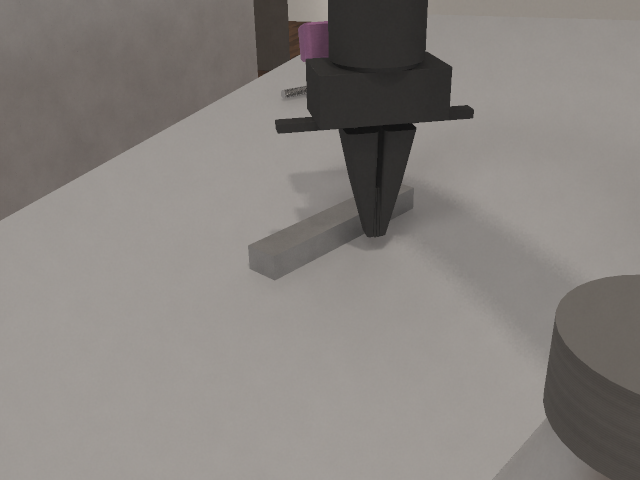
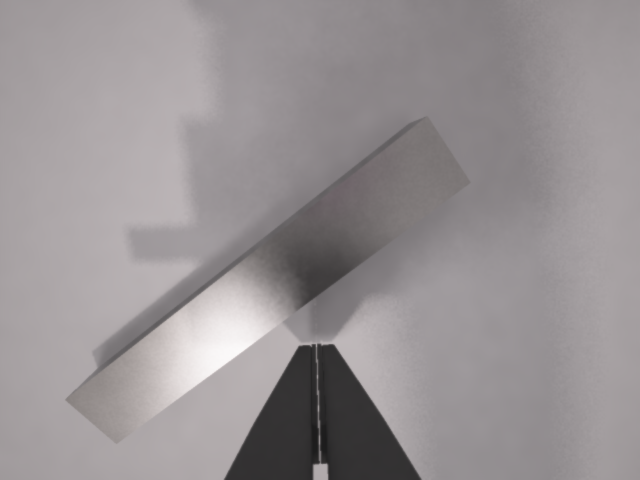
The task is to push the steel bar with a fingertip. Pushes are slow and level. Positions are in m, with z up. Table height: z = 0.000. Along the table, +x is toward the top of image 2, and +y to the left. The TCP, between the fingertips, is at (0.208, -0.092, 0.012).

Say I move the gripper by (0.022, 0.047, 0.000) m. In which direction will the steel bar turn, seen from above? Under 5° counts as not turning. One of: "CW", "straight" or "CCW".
CW

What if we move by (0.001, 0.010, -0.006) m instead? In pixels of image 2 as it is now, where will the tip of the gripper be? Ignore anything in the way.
(288, 347)

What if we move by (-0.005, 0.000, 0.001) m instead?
(315, 374)

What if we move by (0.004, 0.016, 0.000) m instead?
(268, 349)
